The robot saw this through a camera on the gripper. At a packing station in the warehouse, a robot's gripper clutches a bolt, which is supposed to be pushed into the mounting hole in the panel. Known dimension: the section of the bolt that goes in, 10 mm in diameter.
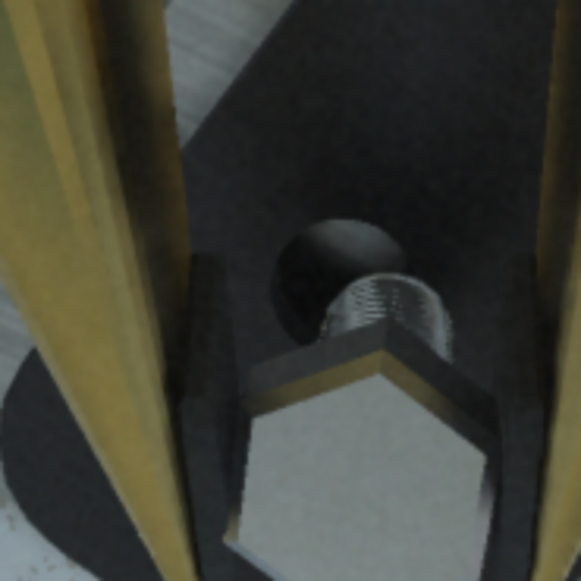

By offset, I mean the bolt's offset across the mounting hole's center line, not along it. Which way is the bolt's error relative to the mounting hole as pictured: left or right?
Right

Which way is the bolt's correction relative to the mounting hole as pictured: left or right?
Left

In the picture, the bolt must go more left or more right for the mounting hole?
More left
